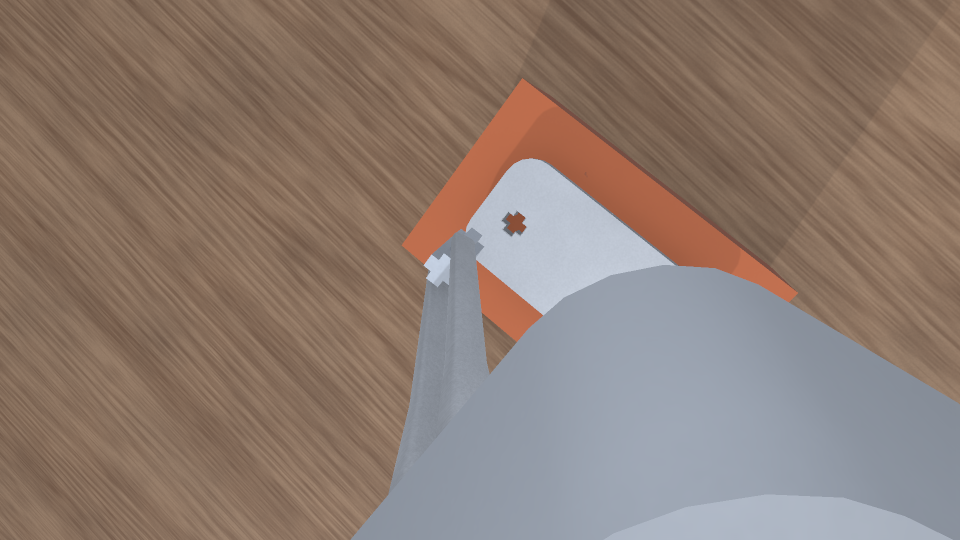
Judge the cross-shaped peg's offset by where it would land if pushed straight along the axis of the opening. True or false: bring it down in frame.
False

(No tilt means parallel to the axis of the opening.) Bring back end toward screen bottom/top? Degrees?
Toward screen top, 9°

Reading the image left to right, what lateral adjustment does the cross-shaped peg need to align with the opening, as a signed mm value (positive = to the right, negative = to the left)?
+1 mm
